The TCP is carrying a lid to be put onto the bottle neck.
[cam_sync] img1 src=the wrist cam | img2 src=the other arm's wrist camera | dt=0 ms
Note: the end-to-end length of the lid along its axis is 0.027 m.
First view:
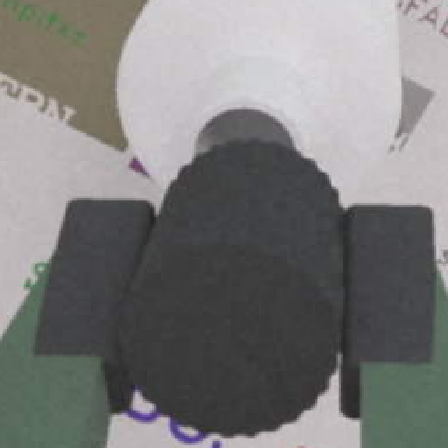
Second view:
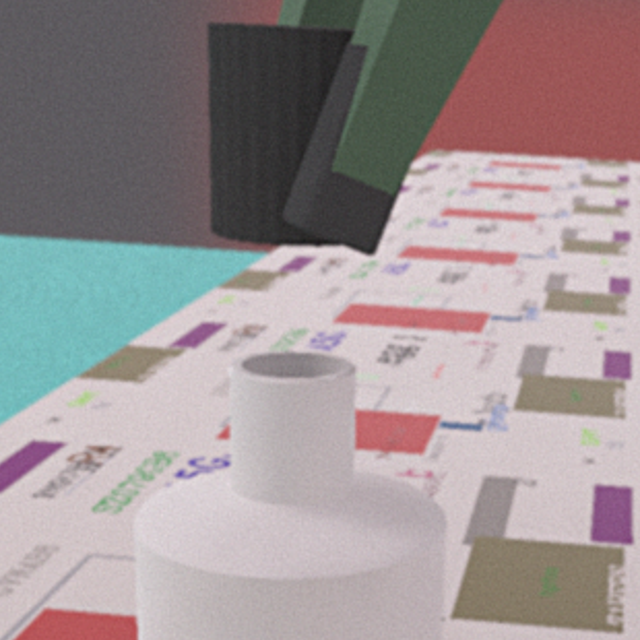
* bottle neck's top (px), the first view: (245, 155)
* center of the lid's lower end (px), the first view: (253, 224)
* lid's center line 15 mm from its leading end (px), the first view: (241, 285)
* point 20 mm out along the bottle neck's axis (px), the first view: (229, 221)
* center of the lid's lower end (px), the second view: (298, 232)
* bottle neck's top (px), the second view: (293, 364)
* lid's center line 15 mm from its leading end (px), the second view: (298, 120)
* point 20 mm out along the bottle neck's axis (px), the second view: (293, 221)
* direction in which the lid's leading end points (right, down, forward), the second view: [-0.05, 0.95, 0.31]
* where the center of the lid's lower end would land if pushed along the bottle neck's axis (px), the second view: (297, 359)
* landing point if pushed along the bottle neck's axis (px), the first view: (265, 165)
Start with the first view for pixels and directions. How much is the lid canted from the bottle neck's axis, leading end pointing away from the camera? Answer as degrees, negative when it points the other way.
0
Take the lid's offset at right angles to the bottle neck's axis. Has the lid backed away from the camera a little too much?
Yes
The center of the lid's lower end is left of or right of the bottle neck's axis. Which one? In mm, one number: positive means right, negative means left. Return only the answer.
3.0
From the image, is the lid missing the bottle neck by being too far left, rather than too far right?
No
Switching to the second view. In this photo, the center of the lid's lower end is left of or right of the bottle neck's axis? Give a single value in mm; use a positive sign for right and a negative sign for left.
0.6
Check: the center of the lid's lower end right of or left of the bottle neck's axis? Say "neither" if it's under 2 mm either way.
neither
